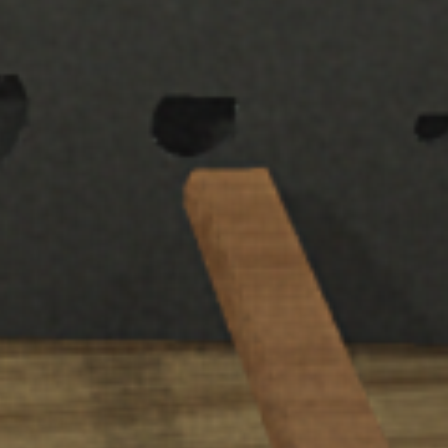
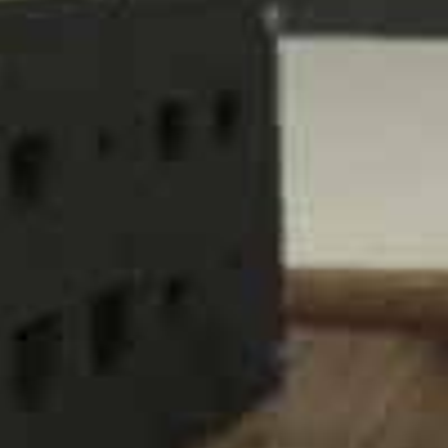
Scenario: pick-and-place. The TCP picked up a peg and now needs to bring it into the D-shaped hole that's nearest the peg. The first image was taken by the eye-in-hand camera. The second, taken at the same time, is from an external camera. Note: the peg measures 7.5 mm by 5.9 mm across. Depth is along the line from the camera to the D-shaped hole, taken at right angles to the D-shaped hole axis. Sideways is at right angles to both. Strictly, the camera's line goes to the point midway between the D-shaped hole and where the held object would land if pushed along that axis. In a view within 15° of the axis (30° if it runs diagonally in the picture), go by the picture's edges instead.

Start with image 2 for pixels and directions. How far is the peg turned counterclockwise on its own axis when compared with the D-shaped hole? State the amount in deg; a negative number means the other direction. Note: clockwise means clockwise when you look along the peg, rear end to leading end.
1.9
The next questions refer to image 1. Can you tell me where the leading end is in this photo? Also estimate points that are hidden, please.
(226, 190)
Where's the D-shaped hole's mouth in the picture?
(195, 122)
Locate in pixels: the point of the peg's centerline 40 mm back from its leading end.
(317, 419)
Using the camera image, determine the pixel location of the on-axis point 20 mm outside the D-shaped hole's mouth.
(234, 214)
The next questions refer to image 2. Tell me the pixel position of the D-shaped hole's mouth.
(177, 293)
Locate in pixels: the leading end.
(289, 297)
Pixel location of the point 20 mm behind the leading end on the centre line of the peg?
(439, 306)
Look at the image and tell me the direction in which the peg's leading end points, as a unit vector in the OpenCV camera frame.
[-0.88, 0.03, 0.47]
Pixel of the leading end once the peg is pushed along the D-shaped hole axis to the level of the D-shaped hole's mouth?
(177, 290)
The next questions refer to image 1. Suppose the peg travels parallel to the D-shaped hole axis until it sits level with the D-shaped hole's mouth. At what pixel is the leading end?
(196, 119)
